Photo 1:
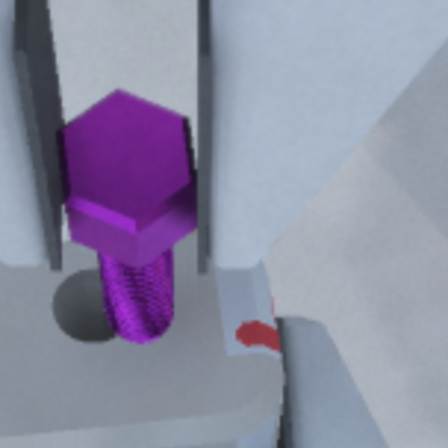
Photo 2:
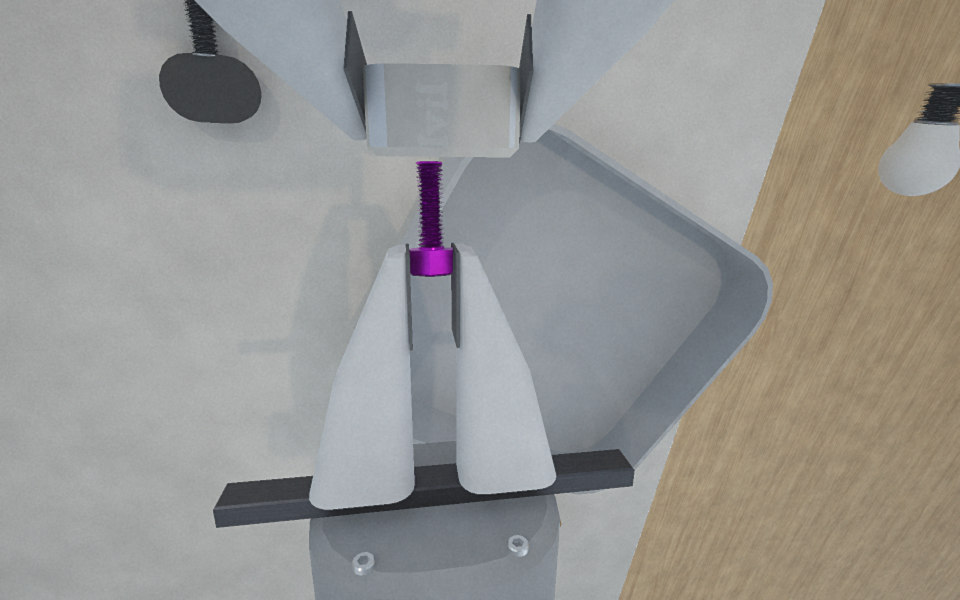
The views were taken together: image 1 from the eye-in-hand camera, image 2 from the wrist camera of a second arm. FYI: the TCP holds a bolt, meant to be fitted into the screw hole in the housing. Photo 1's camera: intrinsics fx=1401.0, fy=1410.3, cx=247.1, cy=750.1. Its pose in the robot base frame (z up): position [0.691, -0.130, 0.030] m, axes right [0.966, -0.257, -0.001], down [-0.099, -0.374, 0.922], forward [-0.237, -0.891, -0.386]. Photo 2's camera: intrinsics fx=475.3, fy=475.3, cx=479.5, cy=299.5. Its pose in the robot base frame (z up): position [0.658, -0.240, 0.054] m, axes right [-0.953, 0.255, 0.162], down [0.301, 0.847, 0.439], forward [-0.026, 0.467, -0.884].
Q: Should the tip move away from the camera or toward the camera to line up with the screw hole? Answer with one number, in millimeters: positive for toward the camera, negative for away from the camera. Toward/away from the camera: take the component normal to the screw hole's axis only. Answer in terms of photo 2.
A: -1.6
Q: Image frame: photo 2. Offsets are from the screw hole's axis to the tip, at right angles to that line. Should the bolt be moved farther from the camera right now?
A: Yes
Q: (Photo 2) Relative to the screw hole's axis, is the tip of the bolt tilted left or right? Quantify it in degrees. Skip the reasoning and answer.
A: 0°
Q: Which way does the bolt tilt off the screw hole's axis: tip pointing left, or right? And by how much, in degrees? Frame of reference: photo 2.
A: 0°
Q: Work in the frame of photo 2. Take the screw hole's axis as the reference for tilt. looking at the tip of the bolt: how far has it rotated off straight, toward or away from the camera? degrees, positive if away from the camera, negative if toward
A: +6°
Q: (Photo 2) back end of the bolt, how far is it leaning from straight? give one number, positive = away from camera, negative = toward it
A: -6°
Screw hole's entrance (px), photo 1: (93, 305)
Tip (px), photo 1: (140, 312)
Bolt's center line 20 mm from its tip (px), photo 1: (129, 187)
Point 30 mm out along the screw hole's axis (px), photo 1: (61, 55)
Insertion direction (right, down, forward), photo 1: [-0.04, 0.24, 0.97]
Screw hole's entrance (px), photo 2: (447, 156)
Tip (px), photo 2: (429, 162)
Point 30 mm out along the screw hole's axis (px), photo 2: (449, 289)
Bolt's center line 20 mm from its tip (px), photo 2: (431, 255)
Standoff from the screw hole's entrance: 1.2 mm
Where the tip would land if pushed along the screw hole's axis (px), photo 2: (429, 156)
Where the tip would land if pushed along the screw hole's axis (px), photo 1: (140, 319)
